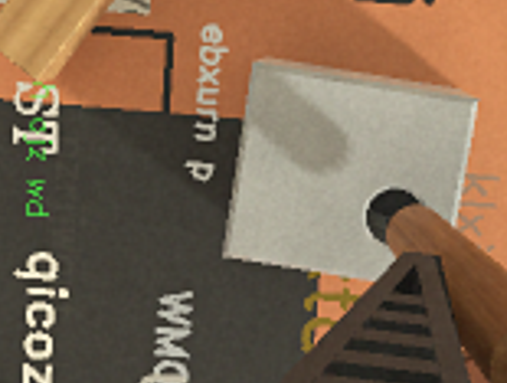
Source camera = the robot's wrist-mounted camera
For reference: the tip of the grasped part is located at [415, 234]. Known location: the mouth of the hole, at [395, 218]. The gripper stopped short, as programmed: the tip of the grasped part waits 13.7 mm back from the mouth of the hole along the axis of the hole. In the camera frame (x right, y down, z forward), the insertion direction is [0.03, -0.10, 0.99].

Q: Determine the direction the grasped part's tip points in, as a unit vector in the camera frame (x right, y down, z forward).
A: [-0.07, -0.07, 0.99]
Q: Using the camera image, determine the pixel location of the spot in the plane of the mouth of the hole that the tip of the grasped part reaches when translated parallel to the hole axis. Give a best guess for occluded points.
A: [411, 220]
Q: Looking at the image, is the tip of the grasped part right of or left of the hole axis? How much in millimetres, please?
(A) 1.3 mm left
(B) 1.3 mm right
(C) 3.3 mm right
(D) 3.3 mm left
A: C
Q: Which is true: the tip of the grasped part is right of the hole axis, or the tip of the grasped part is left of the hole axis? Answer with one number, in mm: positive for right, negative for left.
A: 3.3
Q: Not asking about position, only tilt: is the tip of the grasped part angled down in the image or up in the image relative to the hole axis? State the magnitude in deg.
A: 2 degrees down
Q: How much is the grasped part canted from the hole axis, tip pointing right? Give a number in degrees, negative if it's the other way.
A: -6
